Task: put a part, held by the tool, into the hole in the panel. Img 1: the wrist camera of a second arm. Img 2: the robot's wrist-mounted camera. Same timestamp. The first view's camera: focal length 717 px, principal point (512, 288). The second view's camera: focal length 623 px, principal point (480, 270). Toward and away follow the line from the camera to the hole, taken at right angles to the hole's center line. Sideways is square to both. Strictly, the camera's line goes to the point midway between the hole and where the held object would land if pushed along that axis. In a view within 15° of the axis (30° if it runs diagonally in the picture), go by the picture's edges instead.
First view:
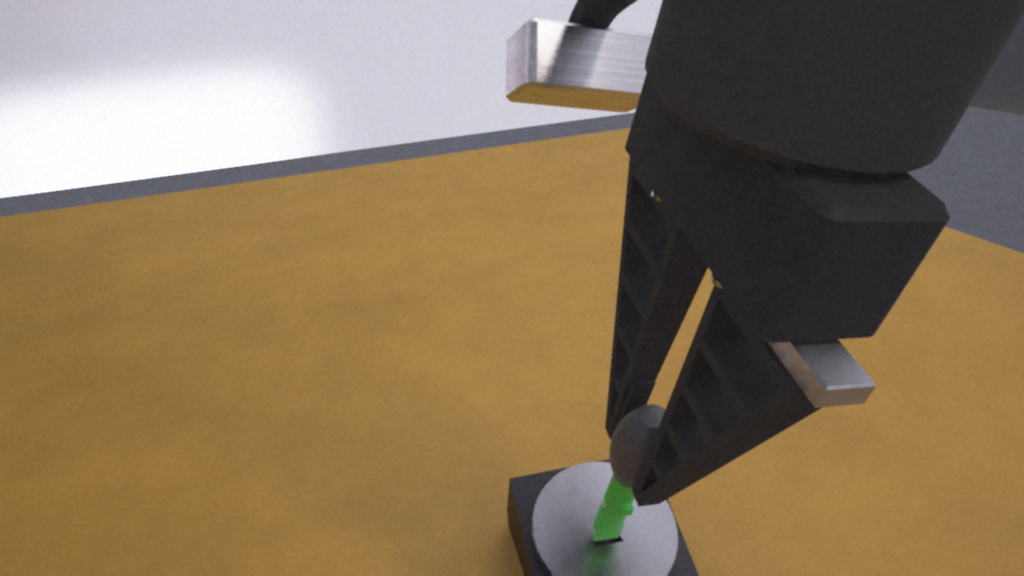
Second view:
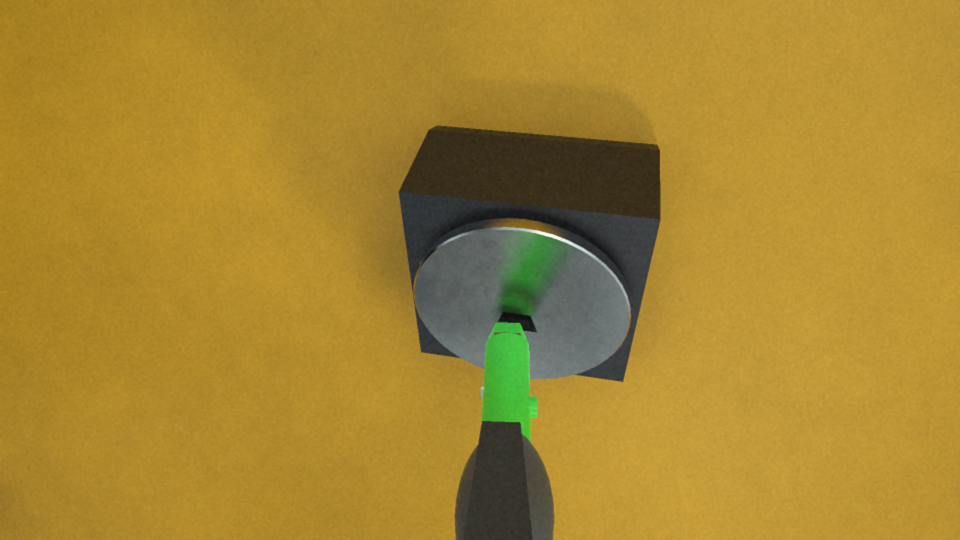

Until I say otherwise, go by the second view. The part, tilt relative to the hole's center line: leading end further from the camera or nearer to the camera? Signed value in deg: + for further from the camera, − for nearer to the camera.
7.6
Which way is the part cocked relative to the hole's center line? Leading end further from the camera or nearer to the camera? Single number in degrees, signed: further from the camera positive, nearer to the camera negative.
7.6
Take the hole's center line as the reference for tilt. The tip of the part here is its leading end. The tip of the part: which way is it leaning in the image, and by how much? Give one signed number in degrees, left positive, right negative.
7.8°
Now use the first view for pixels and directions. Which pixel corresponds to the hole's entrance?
(606, 536)
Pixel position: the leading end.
(603, 533)
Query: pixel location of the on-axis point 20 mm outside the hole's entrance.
(615, 510)
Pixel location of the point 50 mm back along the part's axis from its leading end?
(642, 443)
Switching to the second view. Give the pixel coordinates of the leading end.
(507, 329)
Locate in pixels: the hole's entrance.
(516, 321)
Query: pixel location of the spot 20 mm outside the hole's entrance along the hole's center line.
(502, 388)
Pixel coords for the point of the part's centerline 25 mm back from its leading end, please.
(506, 411)
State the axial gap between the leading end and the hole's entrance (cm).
0.29 cm
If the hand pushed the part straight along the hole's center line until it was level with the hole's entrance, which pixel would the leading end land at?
(509, 321)
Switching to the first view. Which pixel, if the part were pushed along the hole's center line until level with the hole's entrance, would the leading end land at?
(602, 537)
